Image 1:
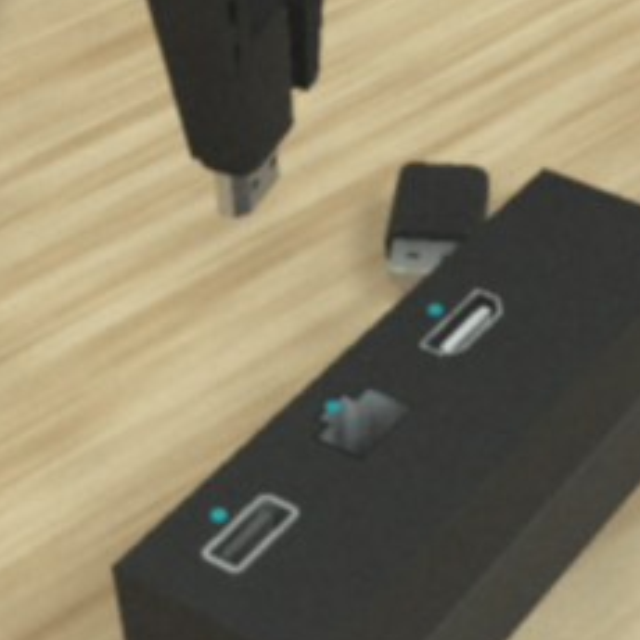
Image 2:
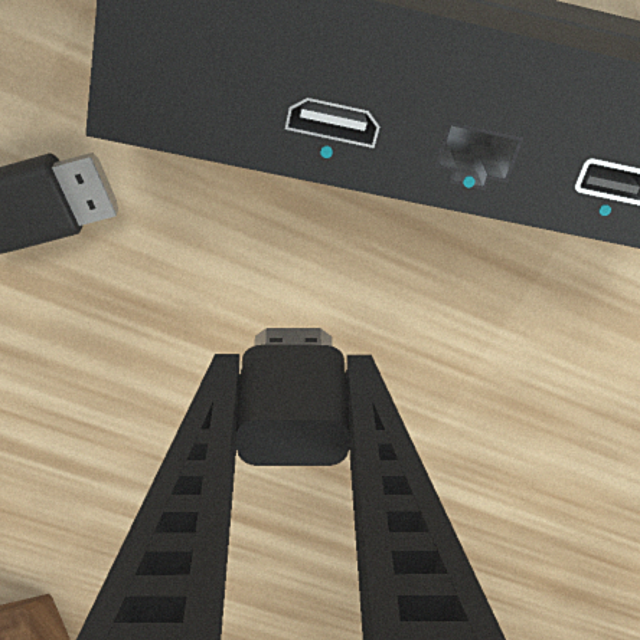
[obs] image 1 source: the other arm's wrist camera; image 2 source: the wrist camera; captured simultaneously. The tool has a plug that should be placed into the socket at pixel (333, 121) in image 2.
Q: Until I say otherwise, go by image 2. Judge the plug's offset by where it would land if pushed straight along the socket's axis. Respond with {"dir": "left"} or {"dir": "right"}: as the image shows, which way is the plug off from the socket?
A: {"dir": "left"}
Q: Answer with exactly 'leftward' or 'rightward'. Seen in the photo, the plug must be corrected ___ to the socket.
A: rightward
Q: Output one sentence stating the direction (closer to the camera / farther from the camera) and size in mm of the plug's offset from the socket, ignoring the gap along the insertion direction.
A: The plug is 37.0 mm farther from the camera.
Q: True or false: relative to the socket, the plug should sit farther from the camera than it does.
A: False
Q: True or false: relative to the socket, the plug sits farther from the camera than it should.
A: True
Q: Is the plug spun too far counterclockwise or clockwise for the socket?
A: Counterclockwise
